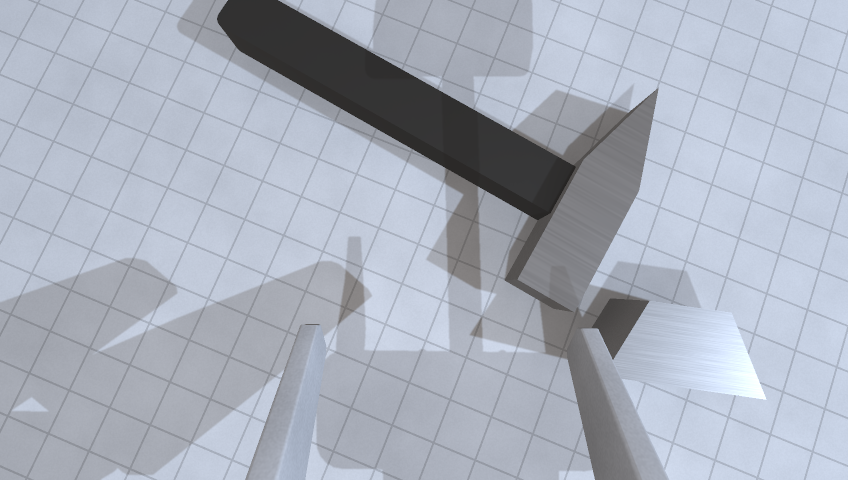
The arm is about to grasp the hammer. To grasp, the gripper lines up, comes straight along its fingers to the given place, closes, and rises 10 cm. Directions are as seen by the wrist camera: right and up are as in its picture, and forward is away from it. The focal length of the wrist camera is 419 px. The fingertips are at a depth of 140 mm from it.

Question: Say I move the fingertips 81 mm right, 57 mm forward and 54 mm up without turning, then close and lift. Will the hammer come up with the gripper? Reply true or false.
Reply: false
